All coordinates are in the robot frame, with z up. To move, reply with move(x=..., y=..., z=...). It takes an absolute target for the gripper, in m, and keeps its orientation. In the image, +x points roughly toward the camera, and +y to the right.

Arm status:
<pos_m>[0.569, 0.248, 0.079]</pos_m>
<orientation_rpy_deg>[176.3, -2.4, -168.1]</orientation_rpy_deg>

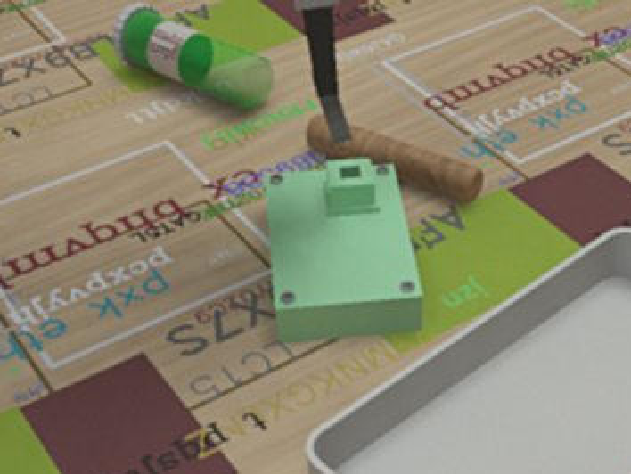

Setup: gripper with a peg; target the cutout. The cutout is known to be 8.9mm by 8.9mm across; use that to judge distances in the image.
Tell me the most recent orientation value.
[176.3, -2.4, -168.1]

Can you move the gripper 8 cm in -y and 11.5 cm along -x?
move(x=0.454, y=0.168, z=0.079)
